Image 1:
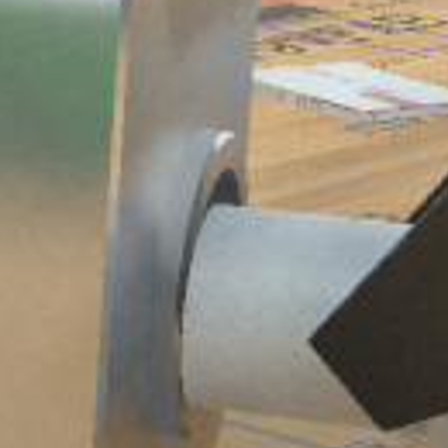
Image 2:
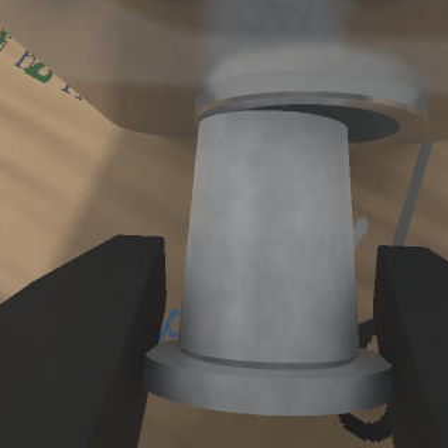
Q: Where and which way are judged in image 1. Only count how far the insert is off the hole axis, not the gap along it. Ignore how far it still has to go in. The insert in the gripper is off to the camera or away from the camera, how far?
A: To the camera, 3.8 mm.
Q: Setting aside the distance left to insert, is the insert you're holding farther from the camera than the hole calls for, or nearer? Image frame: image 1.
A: Nearer
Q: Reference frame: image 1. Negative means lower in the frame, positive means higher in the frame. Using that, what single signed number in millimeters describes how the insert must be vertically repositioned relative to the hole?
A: +1.6 mm
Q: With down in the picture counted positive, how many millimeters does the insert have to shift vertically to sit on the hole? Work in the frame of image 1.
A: -1.6 mm
